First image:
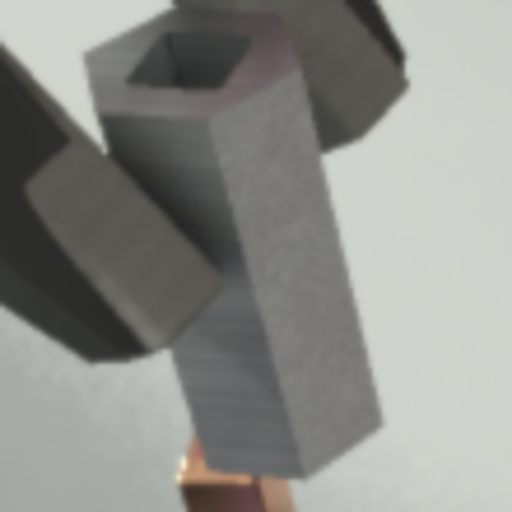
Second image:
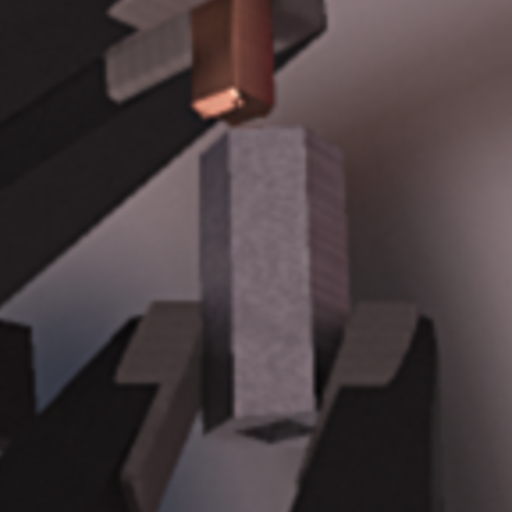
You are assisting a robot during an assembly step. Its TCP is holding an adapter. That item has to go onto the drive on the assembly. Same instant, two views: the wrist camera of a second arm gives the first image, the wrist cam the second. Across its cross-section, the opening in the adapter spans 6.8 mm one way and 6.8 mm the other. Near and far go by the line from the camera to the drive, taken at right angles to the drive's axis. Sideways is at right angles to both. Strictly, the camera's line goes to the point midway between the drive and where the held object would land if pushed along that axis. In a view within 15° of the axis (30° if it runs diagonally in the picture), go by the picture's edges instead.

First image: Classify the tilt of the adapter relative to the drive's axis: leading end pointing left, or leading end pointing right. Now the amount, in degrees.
right, 1°
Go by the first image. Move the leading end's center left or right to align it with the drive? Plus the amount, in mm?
left, 5 mm
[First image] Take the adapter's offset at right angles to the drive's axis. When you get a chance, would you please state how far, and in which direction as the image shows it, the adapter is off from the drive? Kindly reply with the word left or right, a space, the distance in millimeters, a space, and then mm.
right 5 mm
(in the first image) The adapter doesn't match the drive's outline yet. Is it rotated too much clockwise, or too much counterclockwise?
It's rotated too much clockwise.
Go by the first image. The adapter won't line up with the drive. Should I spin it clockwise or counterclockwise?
Spin it 8° counterclockwise.
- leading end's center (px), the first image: (289, 420)
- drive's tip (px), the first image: (222, 442)
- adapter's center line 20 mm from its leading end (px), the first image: (230, 208)
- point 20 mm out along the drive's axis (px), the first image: (164, 234)
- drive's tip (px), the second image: (234, 116)
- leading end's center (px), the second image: (271, 151)
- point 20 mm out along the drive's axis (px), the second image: (240, 291)
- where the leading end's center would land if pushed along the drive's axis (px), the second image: (270, 132)
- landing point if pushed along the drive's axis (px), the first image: (294, 442)
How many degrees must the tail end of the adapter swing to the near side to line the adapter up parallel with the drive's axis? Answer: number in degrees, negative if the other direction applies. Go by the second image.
-1
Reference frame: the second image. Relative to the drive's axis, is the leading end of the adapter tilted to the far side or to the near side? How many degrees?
far side, 1°
